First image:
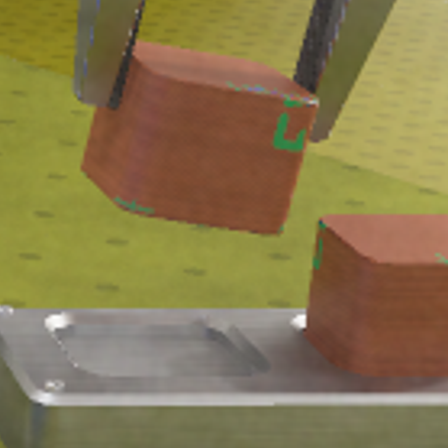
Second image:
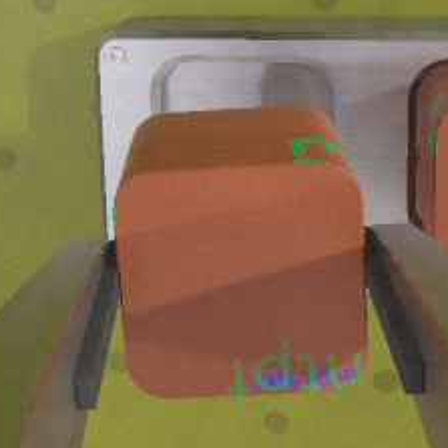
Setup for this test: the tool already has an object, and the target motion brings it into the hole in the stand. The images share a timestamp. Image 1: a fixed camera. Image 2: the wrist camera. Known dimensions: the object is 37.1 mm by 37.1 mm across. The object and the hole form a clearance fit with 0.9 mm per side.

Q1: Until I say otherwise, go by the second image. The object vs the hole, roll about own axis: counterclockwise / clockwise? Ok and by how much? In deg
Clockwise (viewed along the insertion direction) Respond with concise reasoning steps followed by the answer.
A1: Across its leading end, its midline runs from (136, 210) to (338, 199)
Matched to the hole, that would run from (136, 207) to (338, 203)
So it's rolled about 2° counterclockwise
Answer: counterclockwise, 2°
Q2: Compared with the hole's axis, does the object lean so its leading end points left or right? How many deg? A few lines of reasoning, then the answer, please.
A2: Leading end at (237, 205)
20 mm back along its center line: (240, 257)
If it were straight, that would be at (221, 256)
The difference has a component of 18.7 px right
At about 6.3 px/mm, that's 18.7 / 6.3 = 3.0 mm
Its tail end leans asin(3.0 / 20) = 9° that way, so its leading end points left
Answer: left, 9°
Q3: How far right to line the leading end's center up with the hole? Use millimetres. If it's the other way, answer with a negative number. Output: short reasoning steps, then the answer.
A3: Leading end at (237, 205), hole at (245, 149)
Gap along the axis ≈ 31.2 mm
Pushed straight in, it lands at (254, 147)
Its miss has a component of 7.9 px right
Scale that way ≈ 4.54 px/mm
Offset = 7.9 / 4.54 = 1.7 mm
Answer: -1.7
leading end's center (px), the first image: (179, 201)
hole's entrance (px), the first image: (155, 343)
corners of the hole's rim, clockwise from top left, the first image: (47, 315), (217, 315), (270, 373), (89, 373)
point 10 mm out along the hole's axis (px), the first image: (160, 298)
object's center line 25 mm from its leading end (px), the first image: (210, 84)
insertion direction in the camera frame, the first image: [-0.04, 0.92, 0.38]
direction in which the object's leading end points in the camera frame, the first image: [-0.19, 0.91, 0.36]
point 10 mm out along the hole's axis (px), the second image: (240, 166)
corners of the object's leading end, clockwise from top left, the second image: (128, 114), (333, 102), (341, 293), (144, 303)
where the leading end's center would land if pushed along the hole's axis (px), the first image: (164, 342)
